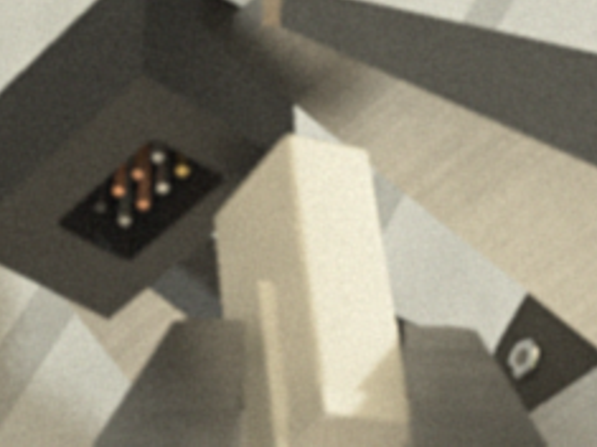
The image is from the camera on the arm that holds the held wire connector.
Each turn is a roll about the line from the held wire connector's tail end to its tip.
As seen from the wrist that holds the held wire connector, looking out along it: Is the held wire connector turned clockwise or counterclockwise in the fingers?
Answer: clockwise
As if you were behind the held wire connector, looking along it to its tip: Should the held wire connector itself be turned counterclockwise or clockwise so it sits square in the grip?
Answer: counterclockwise
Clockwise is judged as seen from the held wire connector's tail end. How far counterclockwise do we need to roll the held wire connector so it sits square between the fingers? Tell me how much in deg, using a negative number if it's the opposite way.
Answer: 28
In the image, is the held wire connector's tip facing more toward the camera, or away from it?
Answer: away
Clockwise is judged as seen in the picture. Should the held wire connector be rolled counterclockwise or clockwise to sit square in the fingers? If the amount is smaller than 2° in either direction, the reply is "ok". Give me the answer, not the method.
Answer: counterclockwise
